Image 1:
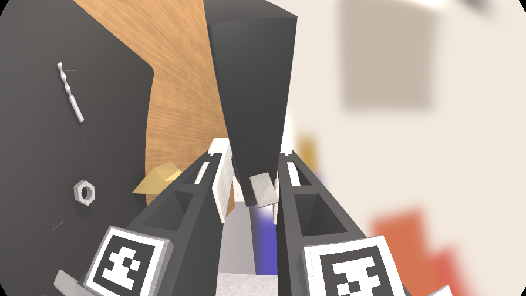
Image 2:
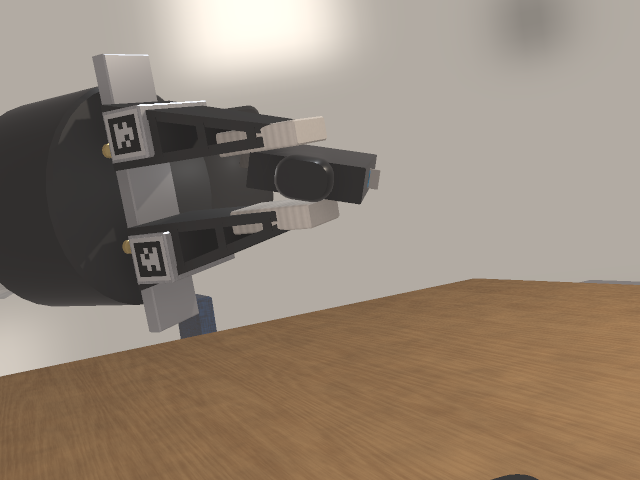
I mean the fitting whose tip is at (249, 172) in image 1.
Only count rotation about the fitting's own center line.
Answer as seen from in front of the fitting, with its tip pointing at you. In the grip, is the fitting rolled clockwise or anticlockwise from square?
clockwise
